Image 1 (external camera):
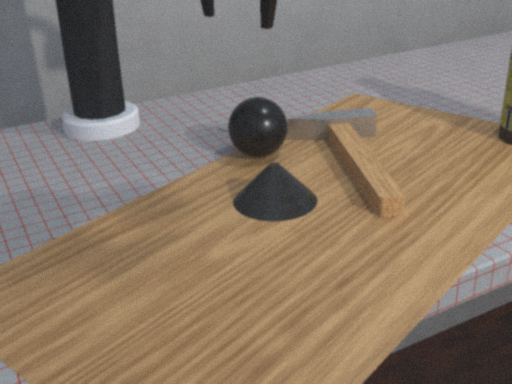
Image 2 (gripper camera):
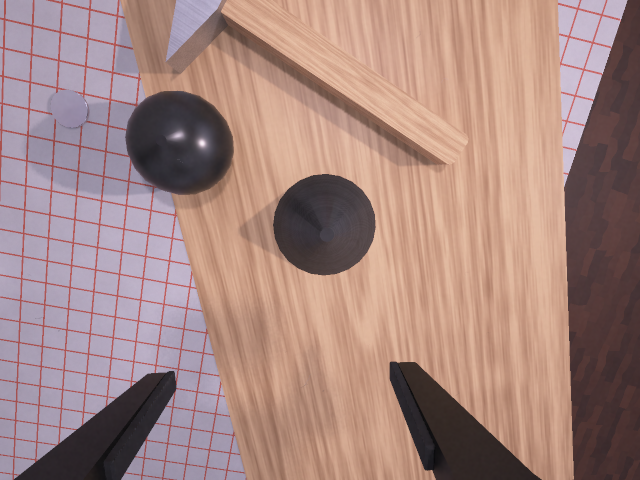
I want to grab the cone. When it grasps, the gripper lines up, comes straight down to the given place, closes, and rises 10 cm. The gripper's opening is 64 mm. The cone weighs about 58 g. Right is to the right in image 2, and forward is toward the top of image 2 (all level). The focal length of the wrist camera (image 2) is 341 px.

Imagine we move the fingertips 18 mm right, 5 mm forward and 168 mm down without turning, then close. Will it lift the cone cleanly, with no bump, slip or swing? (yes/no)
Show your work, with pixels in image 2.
Open fingertips: (281, 244) and (363, 241)
Their height above the table: -6 mm
Way in: a finger hits the cone at (366, 241).
Answer: no
